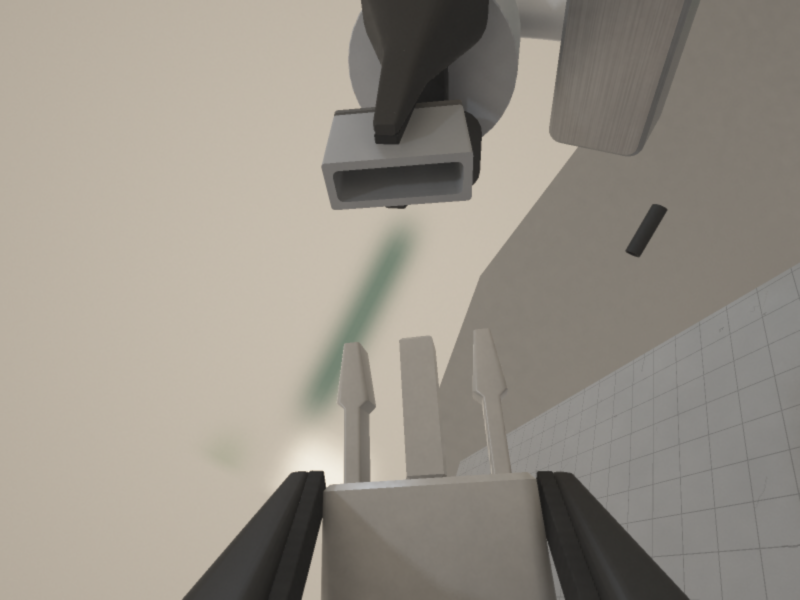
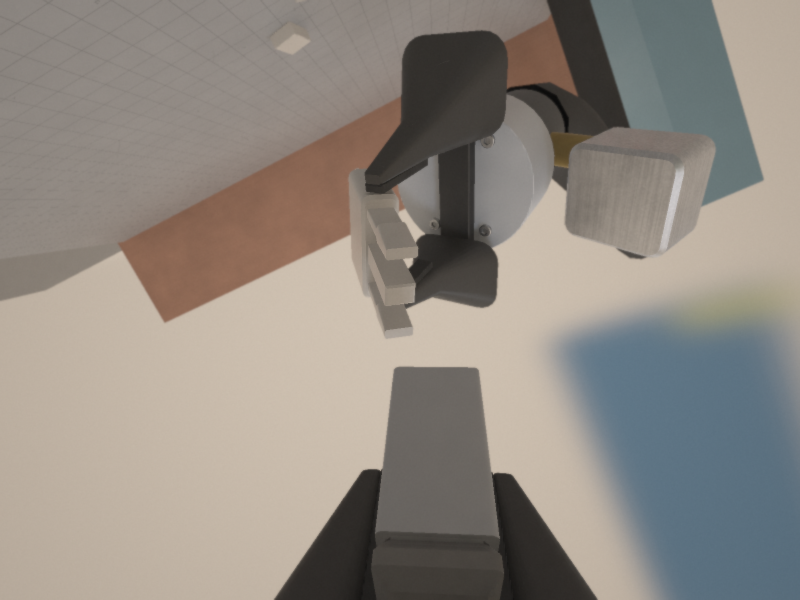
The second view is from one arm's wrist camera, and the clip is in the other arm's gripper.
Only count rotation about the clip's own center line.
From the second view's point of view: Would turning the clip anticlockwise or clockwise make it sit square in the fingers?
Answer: Anticlockwise
